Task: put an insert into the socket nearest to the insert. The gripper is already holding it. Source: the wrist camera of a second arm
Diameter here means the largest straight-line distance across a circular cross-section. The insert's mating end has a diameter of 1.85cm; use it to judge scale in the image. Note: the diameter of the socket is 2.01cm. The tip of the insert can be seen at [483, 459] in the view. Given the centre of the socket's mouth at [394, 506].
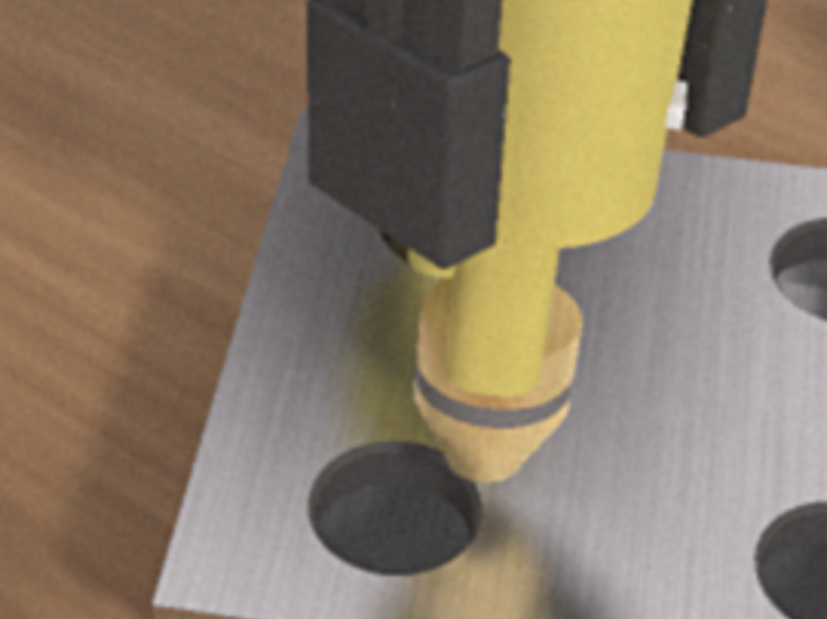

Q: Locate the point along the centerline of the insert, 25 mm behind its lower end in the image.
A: [504, 288]
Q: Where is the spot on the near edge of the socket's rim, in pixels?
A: [388, 569]
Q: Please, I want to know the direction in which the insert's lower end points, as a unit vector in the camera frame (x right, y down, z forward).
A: [-0.03, 0.73, 0.69]
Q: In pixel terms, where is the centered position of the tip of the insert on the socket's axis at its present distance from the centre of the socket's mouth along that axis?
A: [396, 470]
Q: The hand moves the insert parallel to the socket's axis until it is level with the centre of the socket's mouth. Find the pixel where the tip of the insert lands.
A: [479, 495]
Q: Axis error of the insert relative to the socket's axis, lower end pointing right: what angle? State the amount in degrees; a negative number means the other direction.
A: -1
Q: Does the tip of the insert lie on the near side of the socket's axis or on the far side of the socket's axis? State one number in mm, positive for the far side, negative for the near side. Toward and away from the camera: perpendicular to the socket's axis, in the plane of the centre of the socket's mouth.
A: 2.8
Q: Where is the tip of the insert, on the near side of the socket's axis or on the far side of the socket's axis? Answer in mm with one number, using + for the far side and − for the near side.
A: 2.8
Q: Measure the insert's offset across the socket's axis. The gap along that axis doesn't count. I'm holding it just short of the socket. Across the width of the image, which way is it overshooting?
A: To the right.
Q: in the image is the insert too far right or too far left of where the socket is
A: too far right
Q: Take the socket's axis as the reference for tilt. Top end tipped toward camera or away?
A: away
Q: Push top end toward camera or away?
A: toward
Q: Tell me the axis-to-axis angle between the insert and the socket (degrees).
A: 11
